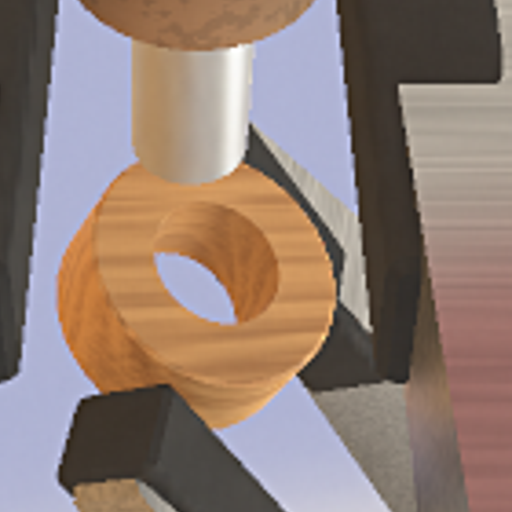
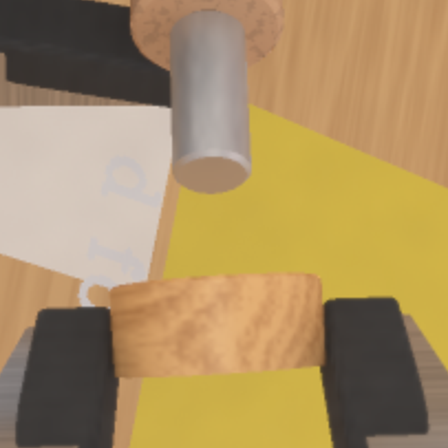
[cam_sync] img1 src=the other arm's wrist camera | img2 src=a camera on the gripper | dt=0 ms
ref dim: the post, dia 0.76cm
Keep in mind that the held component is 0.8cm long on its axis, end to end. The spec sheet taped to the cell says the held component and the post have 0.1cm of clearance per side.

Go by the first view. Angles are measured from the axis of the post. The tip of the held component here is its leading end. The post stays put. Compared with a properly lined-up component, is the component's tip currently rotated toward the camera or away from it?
The tip is rotated 5.2° toward the camera.

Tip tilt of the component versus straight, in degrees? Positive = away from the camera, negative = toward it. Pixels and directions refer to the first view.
-5.2°

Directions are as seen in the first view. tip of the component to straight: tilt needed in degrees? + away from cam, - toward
+5.2°

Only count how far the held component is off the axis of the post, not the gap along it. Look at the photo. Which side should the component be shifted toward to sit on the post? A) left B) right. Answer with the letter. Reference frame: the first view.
A

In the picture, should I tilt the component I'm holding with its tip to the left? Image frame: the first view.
Yes
